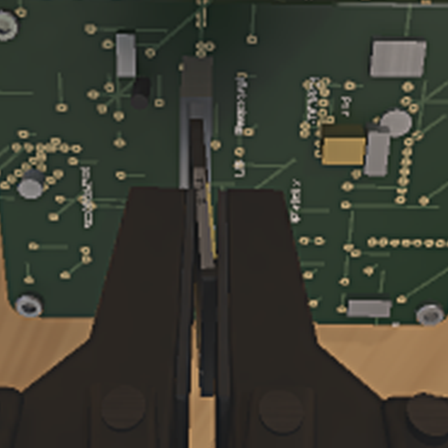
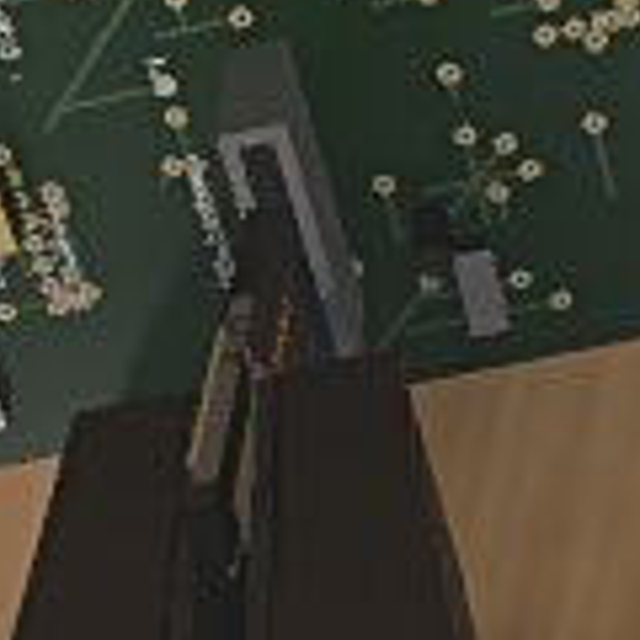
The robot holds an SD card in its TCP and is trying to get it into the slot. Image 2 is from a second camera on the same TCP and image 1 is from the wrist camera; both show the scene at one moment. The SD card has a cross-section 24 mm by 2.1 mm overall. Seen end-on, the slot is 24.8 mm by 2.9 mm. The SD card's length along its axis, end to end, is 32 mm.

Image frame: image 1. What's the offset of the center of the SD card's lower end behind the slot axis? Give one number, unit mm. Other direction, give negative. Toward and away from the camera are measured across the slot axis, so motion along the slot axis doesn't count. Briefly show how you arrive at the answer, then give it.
Image 1: leading end at (195, 172), slot at (195, 160)
Image 2: leading end at (298, 334), slot at (294, 270)
Let g be the gap along the axis, d the offset away from image 1's camera, and s the offset to the right in image 1
s ≈ 0.1 mm
In image 1 it looks 2.0 mm out along the axis: 0.62 g + 0.78 d = 2.0
In image 2 it looks 4.9 mm out along the axis: 0.6 g - 0.78 d + 0.18 s = 4.9
Solving: g = 5.6 mm, d = -1.9 mm
Answer: -1.9
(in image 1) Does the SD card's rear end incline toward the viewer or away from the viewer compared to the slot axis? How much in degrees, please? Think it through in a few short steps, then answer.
Leading end at (195, 172)
30 mm back along its center line: (207, 327)
If it were straight, that would be at (189, 318)
The difference has a component of 10.1 px away from the viewer
At about 5.37 px/mm, that's 10.1 / 5.37 = 1.9 mm
Its rear end leans asin(1.9 / 30) = 4° that way, so its leading end points toward the viewer
Answer: away, 4 degrees
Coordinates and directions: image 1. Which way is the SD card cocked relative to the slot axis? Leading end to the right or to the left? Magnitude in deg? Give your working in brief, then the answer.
Leading end at (195, 172)
30 mm back along its center line: (207, 327)
If it were straight, that would be at (189, 318)
The difference has a component of 18.6 px to the right
At about 7.25 px/mm, that's 18.6 / 7.25 = 2.6 mm
Its rear end leans asin(2.6 / 30) = 5° that way, so its leading end points to the left
Answer: left, 5 degrees
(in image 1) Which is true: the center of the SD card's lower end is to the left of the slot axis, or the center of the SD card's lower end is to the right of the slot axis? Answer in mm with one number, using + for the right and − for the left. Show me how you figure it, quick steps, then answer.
Leading end at (195, 172), slot at (195, 160)
Gap along the axis ≈ 5.6 mm
Pushed straight in, it lands at (196, 152)
Its miss has a component of 0.7 px to the right
Scale that way ≈ 5.47 px/mm
Offset = 0.7 / 5.47 = 0.1 mm
Answer: 0.1
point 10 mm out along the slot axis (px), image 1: (193, 199)
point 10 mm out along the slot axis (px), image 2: (294, 352)
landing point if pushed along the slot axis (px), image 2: (297, 289)
